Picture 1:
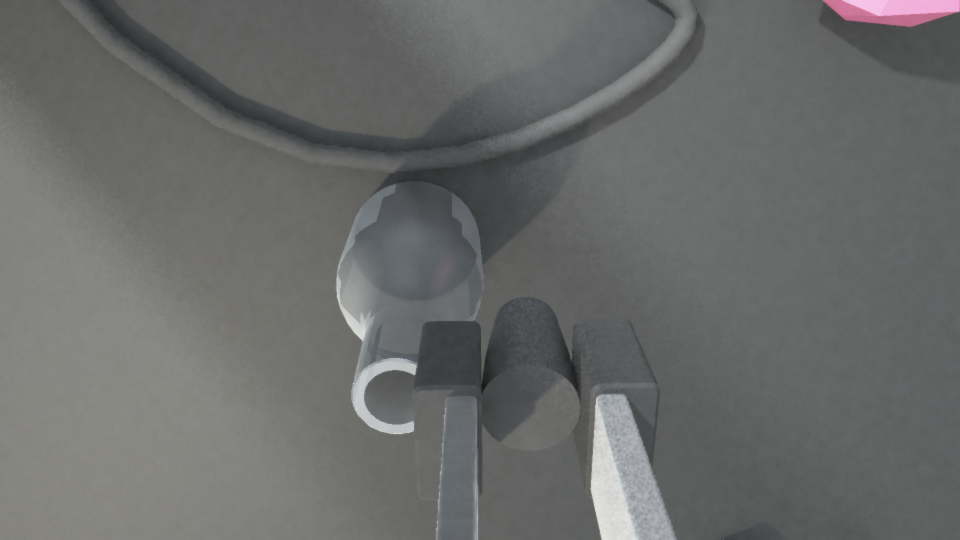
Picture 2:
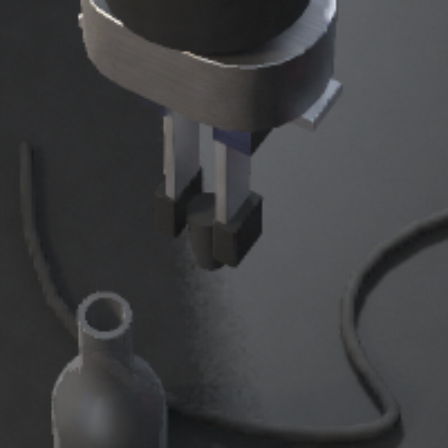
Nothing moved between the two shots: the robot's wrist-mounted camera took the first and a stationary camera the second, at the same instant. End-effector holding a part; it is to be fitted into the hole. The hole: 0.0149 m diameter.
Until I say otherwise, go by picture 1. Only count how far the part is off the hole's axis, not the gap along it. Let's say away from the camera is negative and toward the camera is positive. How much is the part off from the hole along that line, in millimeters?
+30.2 mm

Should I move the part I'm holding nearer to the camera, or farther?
I should move it farther.

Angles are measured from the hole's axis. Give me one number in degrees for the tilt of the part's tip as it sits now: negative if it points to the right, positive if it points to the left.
-4.2°

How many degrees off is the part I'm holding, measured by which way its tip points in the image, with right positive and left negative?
4.2°

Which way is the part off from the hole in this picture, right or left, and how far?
Right, 27.0 mm
